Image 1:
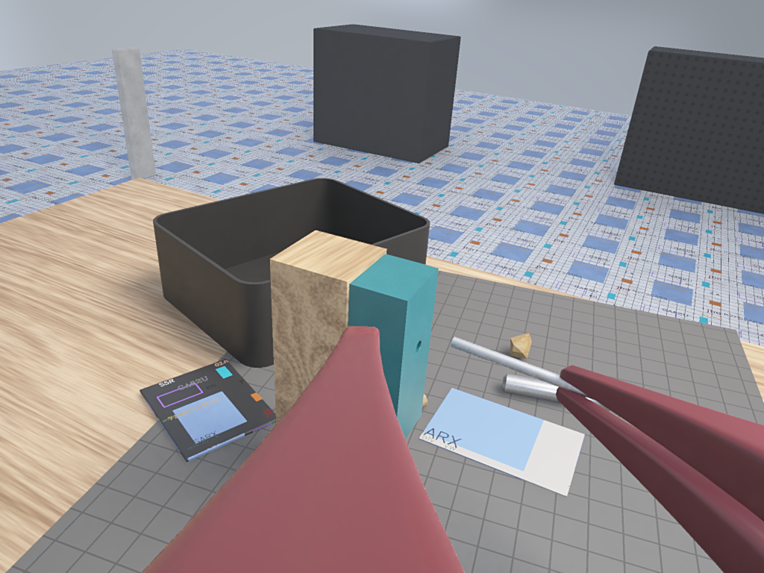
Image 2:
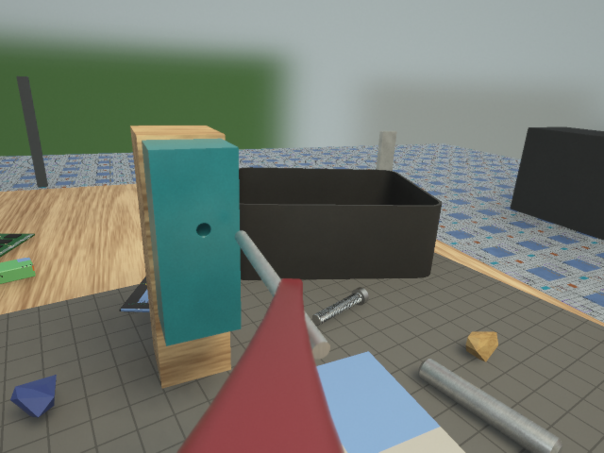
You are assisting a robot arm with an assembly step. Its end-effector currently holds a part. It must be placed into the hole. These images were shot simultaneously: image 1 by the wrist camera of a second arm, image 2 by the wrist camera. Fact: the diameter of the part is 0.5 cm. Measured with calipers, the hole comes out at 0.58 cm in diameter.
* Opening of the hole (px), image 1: (418, 346)
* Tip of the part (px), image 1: (453, 341)
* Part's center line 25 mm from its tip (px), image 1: (505, 361)
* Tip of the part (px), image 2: (240, 236)
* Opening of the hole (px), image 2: (203, 230)
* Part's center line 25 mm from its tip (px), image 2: (260, 264)
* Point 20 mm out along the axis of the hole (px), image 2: (216, 248)
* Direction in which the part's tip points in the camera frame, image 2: [-0.40, -0.36, 0.84]
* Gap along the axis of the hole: 12.0 mm
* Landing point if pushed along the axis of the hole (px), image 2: (232, 226)
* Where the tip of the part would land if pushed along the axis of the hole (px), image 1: (428, 334)
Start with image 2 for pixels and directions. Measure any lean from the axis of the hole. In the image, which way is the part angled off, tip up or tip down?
Tip up
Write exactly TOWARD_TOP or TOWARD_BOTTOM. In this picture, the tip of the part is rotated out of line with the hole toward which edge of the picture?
TOWARD_TOP
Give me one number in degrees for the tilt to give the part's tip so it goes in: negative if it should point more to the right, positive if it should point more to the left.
+2.2°
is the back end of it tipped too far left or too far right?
left
